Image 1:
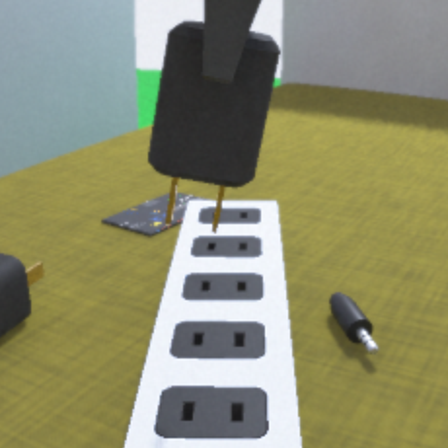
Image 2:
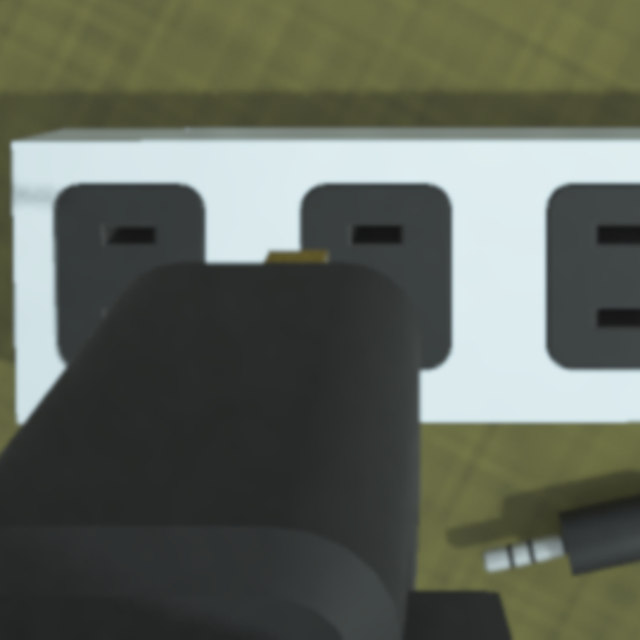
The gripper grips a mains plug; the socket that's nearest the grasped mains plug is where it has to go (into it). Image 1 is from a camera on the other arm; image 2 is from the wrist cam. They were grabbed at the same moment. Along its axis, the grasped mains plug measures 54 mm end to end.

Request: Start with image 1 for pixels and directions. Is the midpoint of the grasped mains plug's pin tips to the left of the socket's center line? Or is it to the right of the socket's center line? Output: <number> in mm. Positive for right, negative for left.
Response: -6.9

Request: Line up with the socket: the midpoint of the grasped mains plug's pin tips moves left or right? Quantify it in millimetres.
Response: Right, 6.9 mm

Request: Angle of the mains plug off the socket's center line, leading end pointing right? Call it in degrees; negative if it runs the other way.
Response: -11

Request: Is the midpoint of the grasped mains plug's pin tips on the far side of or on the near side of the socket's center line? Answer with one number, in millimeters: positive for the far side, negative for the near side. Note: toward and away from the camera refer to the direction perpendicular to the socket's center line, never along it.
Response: -4.8

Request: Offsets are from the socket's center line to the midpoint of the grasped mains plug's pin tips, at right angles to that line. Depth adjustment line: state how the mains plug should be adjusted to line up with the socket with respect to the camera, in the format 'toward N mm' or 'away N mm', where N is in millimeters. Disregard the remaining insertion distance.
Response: away 4.8 mm
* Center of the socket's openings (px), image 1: x=218, y=339
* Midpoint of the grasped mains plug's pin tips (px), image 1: x=191, y=225
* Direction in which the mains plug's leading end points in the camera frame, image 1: [-0.20, 0.90, 0.38]
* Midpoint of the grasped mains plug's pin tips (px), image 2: x=301, y=309
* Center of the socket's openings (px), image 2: x=376, y=277
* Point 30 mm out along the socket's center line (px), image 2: x=357, y=342
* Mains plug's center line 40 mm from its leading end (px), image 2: x=209, y=586
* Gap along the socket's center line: 39.0 mm
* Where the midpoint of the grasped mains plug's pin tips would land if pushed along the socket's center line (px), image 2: x=340, y=234
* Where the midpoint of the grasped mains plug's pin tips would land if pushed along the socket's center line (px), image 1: x=195, y=347

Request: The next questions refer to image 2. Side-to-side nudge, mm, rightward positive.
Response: 5.3 mm

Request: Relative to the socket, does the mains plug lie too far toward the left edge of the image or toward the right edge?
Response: It lies too far toward the left edge.
